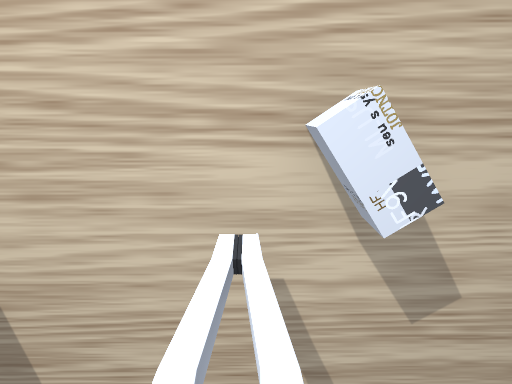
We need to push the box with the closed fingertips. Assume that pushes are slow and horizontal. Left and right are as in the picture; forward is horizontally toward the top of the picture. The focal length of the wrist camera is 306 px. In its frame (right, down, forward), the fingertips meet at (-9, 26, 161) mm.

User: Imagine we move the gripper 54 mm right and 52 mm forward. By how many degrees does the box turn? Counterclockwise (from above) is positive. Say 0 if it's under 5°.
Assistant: -31

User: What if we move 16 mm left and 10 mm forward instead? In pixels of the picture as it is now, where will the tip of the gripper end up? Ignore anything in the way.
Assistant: (207, 223)

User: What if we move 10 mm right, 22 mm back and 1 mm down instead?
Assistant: (258, 278)
